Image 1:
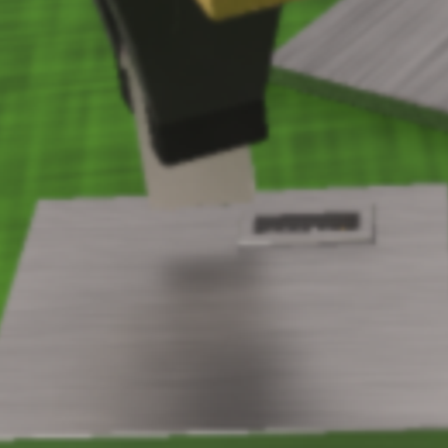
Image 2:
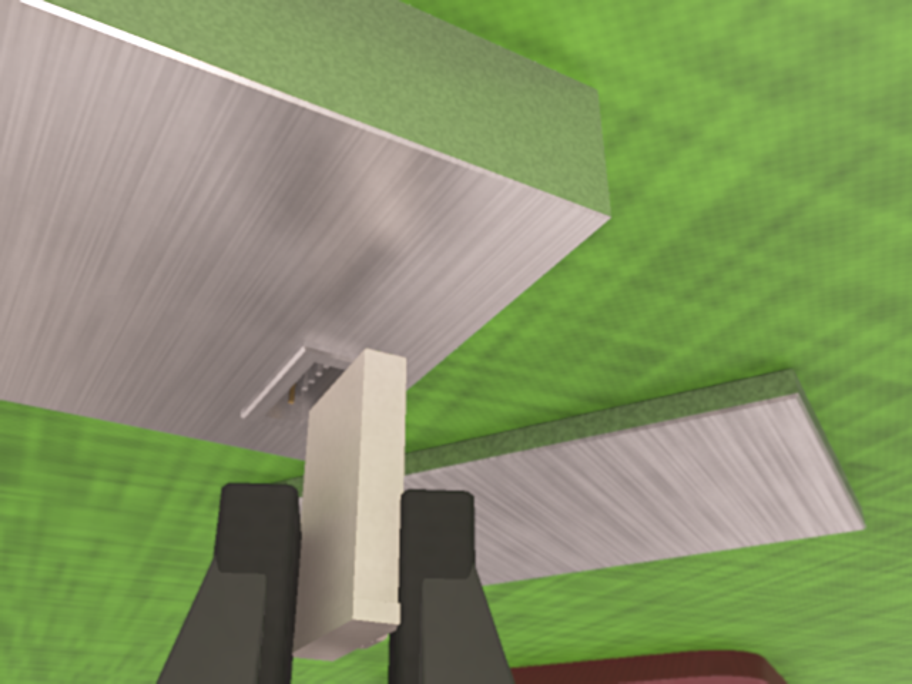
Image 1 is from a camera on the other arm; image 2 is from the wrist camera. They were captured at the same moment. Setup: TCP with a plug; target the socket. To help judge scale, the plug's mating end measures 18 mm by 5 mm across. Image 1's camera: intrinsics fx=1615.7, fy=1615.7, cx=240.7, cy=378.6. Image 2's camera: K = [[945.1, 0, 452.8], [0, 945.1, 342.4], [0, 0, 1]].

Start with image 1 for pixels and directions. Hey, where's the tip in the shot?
(202, 198)
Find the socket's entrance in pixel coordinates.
(306, 222)
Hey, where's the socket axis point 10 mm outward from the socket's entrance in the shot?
(302, 174)
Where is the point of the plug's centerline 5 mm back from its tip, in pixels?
(199, 174)
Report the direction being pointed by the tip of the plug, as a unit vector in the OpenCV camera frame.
[0.10, 0.76, 0.64]
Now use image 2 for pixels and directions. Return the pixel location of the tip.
(355, 384)
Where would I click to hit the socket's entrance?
(307, 395)
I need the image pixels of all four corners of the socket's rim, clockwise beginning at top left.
(314, 362), (354, 372), (300, 424), (263, 416)
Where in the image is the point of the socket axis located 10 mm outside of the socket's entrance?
(301, 463)
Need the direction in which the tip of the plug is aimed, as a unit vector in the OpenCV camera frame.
[0.00, -0.87, 0.49]
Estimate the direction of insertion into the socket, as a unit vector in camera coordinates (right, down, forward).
[0.00, -0.87, 0.49]
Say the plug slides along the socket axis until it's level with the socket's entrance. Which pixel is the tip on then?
(357, 338)
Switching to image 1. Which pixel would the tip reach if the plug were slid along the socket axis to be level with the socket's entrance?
(206, 228)
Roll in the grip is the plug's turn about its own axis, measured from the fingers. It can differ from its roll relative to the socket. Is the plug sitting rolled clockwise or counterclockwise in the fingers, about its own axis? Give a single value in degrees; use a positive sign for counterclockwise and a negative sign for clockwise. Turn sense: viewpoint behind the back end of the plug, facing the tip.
-21
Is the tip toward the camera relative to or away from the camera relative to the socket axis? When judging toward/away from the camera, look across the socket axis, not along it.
Away
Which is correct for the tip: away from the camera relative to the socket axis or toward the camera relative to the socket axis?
Away
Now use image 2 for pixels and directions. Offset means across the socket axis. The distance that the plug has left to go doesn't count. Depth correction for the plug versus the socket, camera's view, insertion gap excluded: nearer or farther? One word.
farther
